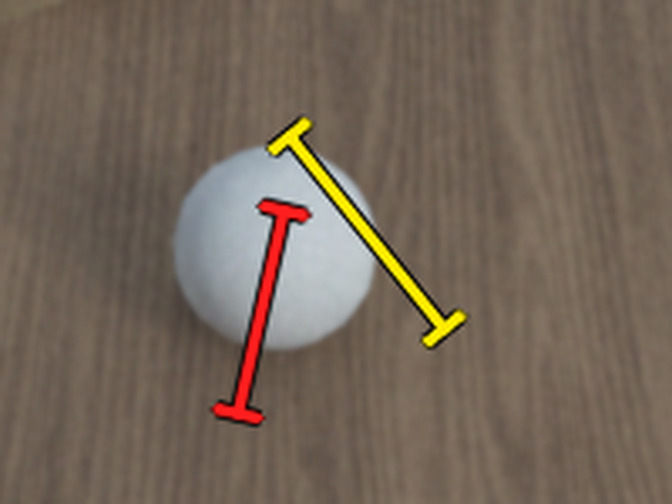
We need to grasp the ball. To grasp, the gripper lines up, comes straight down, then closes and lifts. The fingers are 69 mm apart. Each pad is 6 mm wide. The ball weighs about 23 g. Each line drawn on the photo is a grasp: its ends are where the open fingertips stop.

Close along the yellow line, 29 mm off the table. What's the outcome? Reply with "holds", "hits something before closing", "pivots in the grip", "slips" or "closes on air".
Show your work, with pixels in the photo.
Open fingertips: (289, 136) and (444, 328)
Way in: clear.
The fingers overlap it by 9 mm from their tips.
They meet a corner or a slope.
That's too steep for friction to hold.
Answer: slips
